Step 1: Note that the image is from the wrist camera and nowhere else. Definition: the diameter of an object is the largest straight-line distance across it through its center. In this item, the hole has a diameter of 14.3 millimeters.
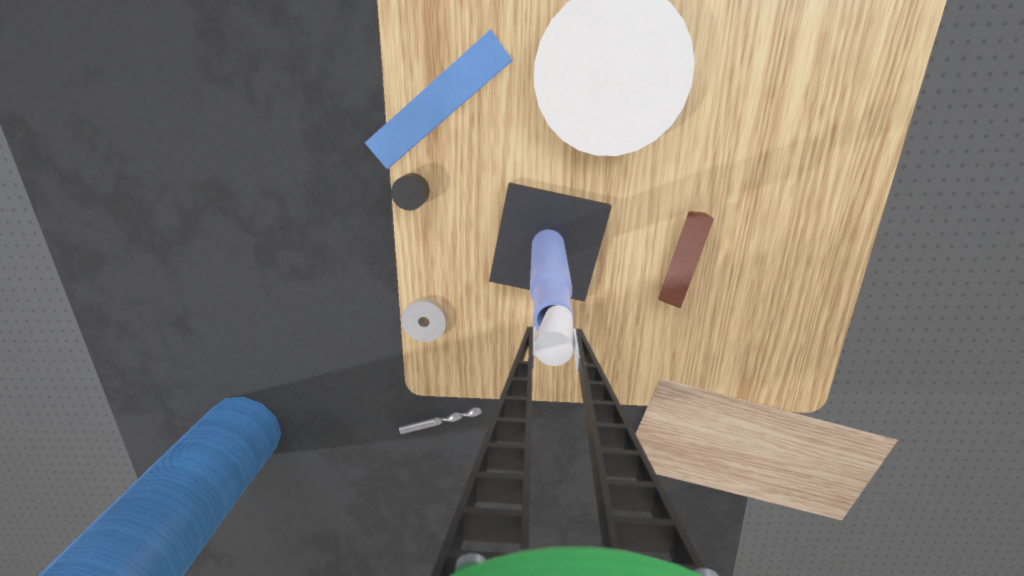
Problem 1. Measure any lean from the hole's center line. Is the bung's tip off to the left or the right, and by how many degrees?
The right, 6°
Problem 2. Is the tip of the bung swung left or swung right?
It's swung right.
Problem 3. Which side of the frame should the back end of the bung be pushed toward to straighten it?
Right
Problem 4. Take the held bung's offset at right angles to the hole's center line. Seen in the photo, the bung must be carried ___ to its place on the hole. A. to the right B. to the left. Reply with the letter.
B
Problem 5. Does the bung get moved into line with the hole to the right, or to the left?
left
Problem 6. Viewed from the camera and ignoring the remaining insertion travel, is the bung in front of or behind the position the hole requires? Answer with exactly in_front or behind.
in_front
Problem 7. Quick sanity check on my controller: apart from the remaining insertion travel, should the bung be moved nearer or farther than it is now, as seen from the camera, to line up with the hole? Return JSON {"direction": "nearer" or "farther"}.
{"direction": "farther"}
